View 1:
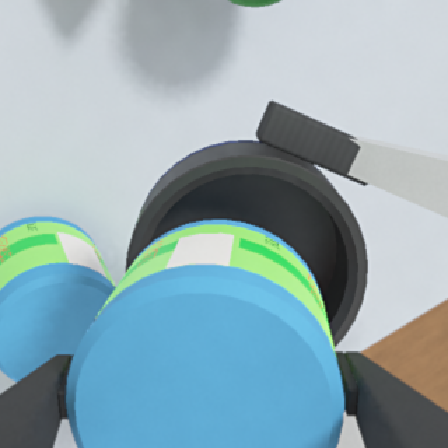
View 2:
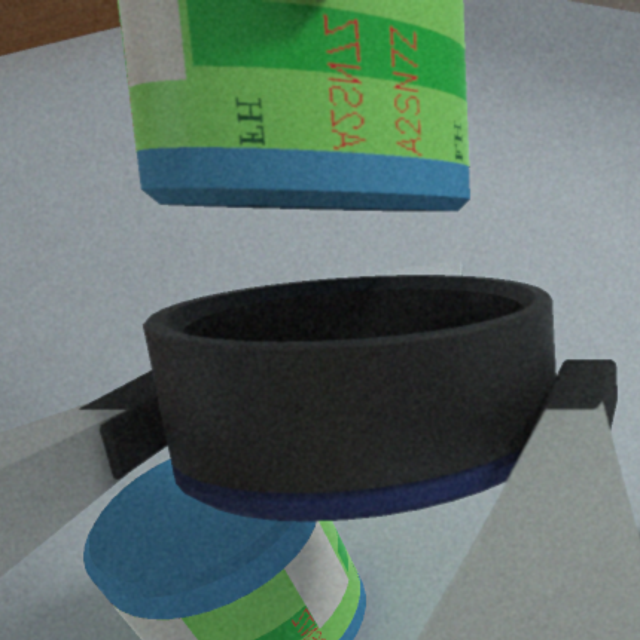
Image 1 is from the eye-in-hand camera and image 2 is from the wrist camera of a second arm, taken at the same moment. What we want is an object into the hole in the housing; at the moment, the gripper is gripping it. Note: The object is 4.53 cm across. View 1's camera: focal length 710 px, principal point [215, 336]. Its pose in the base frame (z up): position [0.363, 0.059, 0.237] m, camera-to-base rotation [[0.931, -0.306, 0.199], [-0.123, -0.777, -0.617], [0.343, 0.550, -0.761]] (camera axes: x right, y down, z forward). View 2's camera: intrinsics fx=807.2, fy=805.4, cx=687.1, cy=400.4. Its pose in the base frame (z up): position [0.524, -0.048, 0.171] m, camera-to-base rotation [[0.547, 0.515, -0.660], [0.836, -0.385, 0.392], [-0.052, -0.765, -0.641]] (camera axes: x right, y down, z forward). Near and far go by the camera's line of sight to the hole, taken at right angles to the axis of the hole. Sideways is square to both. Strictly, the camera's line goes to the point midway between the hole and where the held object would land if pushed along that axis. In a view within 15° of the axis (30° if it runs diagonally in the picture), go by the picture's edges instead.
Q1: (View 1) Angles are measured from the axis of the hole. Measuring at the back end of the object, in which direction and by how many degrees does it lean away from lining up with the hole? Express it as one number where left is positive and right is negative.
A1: +4.1°
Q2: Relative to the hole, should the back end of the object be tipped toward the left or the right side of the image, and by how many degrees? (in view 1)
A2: Toward the right side, 4.1 degrees
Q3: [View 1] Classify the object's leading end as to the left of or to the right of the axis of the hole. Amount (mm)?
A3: Left, 7 mm
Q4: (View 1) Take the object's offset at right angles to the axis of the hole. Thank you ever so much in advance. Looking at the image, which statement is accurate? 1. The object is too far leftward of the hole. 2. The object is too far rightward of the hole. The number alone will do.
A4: 1
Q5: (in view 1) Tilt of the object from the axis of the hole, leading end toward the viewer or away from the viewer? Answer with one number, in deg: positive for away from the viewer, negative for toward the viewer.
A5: 3.5
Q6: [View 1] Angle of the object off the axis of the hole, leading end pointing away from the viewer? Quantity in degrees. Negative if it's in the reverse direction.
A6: 3.5
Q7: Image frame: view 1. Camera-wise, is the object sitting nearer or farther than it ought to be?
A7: farther
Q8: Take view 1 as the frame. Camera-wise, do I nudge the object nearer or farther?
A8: nearer
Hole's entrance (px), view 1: [246, 279]
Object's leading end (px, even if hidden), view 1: [219, 319]
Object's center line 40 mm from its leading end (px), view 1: [205, 399]
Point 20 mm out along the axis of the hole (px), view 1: [252, 310]
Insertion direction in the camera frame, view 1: [-0.01, -0.40, 0.91]
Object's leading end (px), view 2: [319, 208]
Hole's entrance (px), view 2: [363, 302]
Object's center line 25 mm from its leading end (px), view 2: [305, 34]
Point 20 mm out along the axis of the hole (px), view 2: [347, 167]
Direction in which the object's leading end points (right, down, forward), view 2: [-0.02, 0.98, 0.21]
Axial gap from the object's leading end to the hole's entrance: 14 mm
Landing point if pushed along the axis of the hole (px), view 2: [331, 297]
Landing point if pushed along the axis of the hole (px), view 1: [218, 297]
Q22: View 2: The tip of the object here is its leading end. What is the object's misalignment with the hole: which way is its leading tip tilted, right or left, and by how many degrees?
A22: Left, 3.0 degrees
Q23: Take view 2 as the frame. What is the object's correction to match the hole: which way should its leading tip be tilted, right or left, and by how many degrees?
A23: Right, 3.0 degrees
